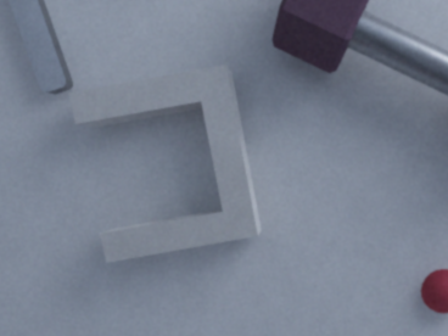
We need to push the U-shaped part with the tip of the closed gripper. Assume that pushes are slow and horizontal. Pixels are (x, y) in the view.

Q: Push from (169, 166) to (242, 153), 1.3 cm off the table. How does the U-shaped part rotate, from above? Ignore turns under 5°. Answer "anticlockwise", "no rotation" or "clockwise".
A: no rotation

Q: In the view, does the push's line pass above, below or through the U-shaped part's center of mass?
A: Through it

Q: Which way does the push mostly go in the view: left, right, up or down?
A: right
